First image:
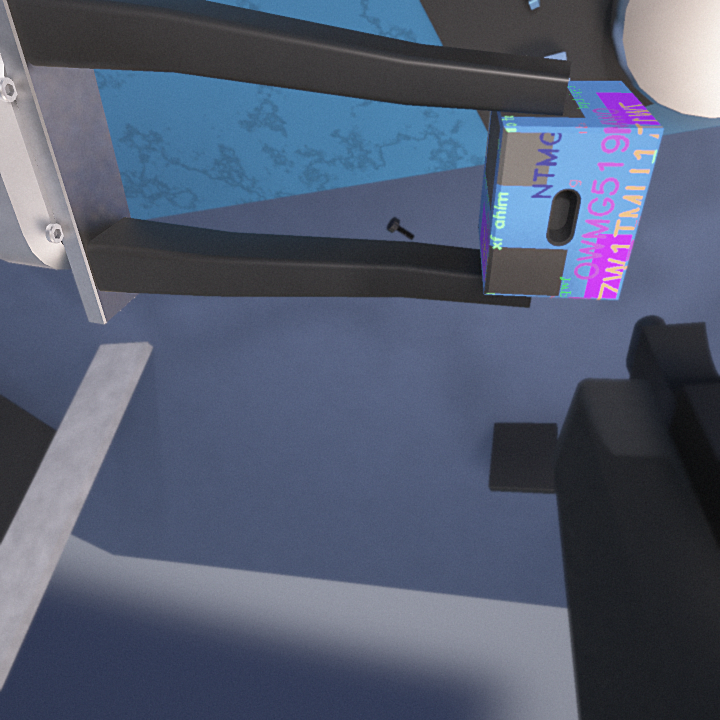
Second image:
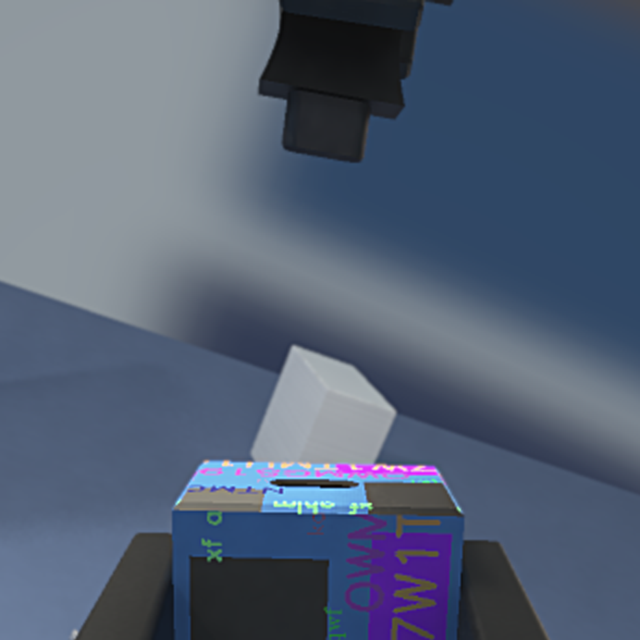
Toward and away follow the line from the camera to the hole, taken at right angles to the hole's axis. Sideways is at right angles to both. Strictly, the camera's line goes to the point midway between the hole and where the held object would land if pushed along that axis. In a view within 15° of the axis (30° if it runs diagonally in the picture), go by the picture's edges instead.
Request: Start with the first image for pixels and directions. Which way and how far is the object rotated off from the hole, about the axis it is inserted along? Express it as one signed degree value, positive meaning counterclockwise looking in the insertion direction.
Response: +5°
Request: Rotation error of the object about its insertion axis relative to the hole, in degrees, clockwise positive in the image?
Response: -5
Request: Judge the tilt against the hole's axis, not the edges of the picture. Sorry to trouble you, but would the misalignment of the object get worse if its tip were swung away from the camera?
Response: No
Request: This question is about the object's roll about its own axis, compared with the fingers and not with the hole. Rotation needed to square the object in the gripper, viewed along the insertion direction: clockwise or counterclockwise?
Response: Clockwise
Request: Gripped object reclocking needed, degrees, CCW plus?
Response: -7°
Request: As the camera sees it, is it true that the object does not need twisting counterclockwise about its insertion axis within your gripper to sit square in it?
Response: Yes
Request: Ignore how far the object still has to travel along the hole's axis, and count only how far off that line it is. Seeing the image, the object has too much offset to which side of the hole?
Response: The right
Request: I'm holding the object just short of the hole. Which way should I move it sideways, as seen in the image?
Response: Left.
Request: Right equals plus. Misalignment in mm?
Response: 4.4 mm
